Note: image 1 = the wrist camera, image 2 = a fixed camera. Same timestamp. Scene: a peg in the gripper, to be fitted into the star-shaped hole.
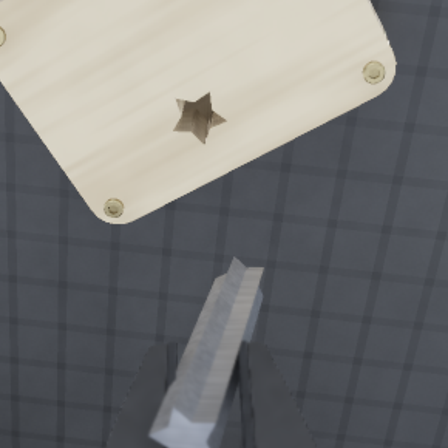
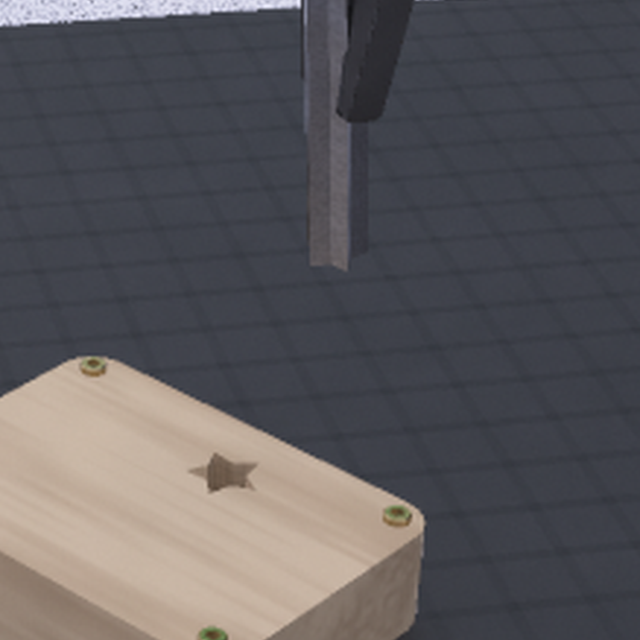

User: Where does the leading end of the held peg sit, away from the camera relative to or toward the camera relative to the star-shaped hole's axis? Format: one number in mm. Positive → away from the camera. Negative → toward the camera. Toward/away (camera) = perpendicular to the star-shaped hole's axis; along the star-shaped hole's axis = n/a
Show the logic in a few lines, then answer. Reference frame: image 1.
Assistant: Image 1: leading end at (242, 280), star-shaped hole at (197, 117)
Image 2: leading end at (335, 253), star-shaped hole at (224, 473)
Let g be the gap along the axis, d the offset away from image 1's camera, and s the offset to the right in image 1
s ≈ 14.2 mm
In image 1 it looks 31.2 mm out along the axis: 0.36 g + 0.93 d - 0.09 s = 31.2
In image 2 it looks 39.7 mm out along the axis: 0.84 g + 0.15 d + 0.53 s = 39.7
Solving: g = 34.4 mm, d = 21.6 mm
Final answer: +21.6

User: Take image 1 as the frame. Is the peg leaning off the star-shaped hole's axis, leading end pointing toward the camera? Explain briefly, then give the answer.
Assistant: Leading end at (242, 280)
50 mm back along its center line: (198, 403)
If it were straight, that would be at (232, 437)
The difference has a component of 27.0 px toward the camera
At about 4.82 px/mm, that's 27.0 / 4.82 = 5.6 mm
Its tail end leans asin(5.6 / 50) = 6° that way, so its leading end points away from the camera
Final answer: no

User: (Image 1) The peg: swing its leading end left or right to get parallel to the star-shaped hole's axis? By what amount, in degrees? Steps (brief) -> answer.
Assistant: Leading end at (242, 280)
50 mm back along its center line: (198, 403)
If it were straight, that would be at (232, 437)
The difference has a component of 38.4 px left
At about 6.19 px/mm, that's 38.4 / 6.19 = 6.2 mm
Its tail end leans asin(6.2 / 50) = 7° that way, so its leading end points right
Final answer: left, 7°

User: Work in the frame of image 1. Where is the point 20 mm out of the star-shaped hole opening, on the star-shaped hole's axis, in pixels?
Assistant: (190, 151)

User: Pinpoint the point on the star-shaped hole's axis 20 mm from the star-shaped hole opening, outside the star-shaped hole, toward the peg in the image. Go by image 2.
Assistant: (230, 376)

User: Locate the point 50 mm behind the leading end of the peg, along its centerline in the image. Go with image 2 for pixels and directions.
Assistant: (333, 12)

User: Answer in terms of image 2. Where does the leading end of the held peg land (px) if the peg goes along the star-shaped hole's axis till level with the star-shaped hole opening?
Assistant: (321, 421)

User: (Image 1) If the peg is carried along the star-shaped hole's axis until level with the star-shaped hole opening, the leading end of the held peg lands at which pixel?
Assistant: (246, 207)

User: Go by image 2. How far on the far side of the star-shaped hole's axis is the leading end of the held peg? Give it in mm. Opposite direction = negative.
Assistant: +19.9

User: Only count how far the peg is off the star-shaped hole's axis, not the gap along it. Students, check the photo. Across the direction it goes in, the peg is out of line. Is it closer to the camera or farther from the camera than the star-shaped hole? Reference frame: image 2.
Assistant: Farther

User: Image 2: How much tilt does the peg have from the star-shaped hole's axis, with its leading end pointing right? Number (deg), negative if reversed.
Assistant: +4

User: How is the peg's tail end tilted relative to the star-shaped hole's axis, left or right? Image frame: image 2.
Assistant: left
